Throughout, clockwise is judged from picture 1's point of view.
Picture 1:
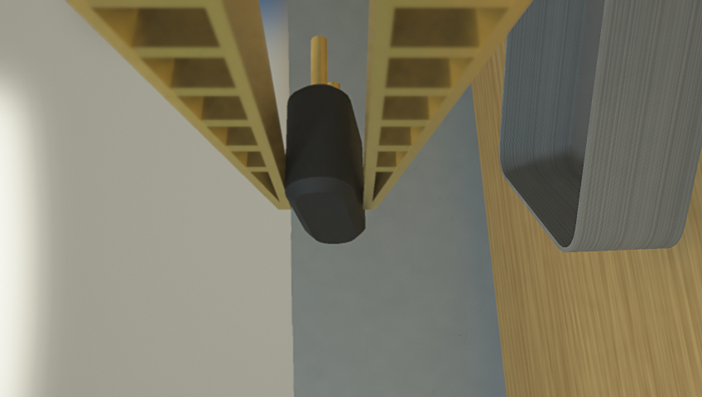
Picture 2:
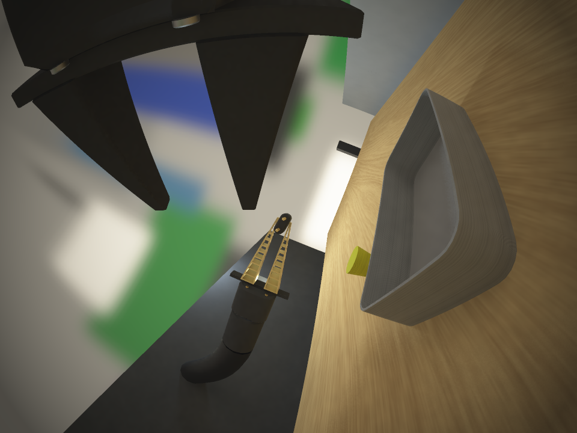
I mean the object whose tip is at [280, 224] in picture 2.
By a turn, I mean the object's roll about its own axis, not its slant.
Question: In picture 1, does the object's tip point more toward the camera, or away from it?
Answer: Away
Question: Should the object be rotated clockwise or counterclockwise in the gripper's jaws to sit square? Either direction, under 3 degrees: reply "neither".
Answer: Clockwise
